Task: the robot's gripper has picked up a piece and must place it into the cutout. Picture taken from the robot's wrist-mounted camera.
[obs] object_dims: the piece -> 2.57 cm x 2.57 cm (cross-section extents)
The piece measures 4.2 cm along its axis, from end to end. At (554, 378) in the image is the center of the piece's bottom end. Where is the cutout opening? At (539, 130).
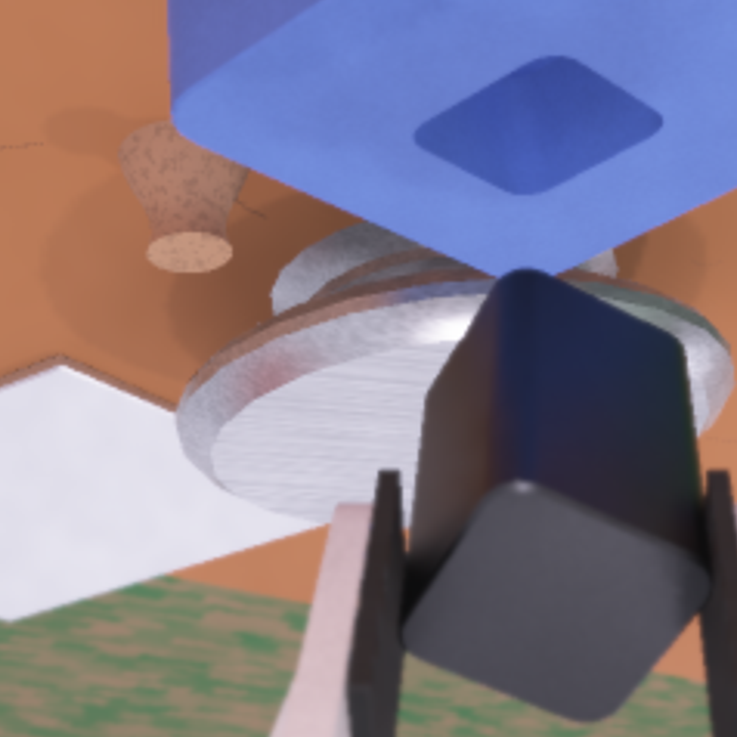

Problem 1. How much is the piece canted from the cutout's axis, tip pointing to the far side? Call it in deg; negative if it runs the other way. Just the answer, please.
33.3
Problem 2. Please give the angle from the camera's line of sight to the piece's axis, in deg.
33.8 degrees
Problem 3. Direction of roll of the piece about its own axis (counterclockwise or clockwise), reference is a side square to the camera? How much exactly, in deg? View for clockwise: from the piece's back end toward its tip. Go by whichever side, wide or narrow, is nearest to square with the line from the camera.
clockwise, 29.3 degrees
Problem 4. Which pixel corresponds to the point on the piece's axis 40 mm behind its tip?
(554, 600)
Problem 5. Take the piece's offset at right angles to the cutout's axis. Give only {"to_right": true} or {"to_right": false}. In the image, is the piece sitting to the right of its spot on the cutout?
{"to_right": false}
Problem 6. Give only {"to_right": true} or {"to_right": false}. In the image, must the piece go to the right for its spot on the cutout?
{"to_right": true}
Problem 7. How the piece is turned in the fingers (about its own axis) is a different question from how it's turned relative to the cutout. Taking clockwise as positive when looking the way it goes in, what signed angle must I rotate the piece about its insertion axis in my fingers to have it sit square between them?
-29.3°
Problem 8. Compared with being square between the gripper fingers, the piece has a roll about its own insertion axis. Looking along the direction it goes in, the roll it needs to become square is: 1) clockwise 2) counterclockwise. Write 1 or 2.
2
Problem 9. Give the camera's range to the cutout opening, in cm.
21.1 cm
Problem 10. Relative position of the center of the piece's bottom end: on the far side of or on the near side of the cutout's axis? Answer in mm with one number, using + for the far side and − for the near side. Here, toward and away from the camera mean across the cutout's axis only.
-0.3
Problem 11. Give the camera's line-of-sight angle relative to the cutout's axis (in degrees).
57.8 degrees
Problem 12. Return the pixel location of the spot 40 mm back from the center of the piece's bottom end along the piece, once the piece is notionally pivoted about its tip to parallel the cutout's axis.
(600, 705)
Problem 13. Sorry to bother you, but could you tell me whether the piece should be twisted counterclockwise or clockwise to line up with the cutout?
Clockwise
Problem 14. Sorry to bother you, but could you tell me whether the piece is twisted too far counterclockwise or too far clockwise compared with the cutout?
Counterclockwise
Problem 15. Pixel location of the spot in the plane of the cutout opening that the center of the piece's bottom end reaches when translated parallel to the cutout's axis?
(519, 131)
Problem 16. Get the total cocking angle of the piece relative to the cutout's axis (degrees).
33.5 degrees
